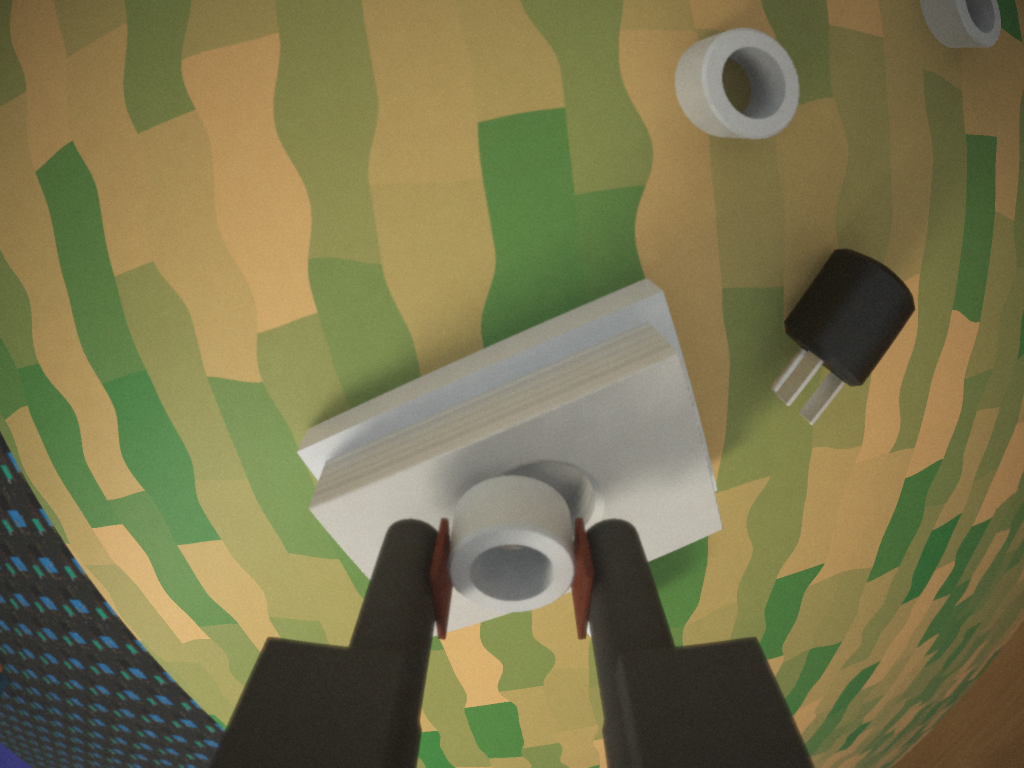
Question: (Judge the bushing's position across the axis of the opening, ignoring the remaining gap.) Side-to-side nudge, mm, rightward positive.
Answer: 7.2 mm

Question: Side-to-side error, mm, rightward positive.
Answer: -7.2 mm

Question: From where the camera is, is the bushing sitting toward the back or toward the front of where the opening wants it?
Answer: front

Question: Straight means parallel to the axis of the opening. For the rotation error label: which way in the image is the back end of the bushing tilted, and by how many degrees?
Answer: Left, 5°

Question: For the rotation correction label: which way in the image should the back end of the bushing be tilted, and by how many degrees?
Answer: Right, 5°

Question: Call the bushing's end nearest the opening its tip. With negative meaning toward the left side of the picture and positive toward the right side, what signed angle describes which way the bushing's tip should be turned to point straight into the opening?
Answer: -5°
